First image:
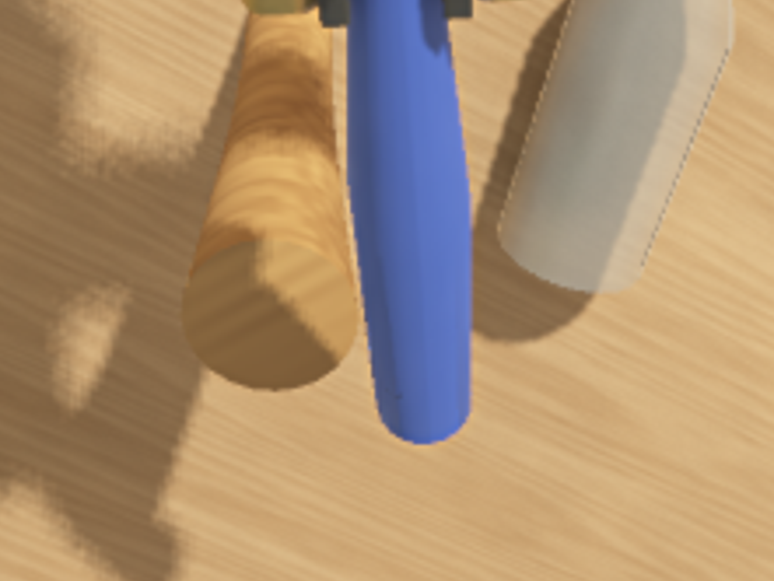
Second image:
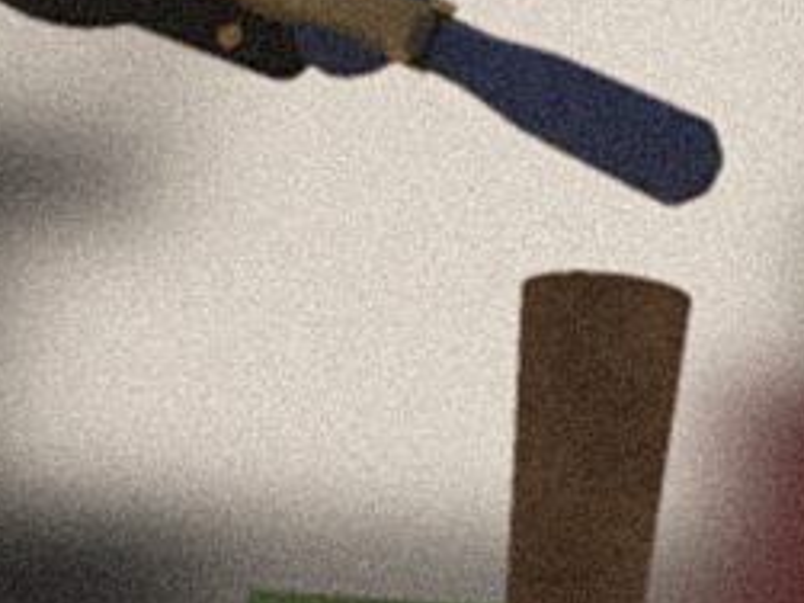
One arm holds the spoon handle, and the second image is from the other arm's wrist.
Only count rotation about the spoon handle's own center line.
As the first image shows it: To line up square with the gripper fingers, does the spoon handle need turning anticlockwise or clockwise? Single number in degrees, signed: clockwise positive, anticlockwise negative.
+5

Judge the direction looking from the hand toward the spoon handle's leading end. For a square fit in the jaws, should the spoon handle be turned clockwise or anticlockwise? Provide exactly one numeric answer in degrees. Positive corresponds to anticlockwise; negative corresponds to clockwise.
-5

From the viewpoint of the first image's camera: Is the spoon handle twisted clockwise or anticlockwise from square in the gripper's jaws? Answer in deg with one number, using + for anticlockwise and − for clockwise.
+5
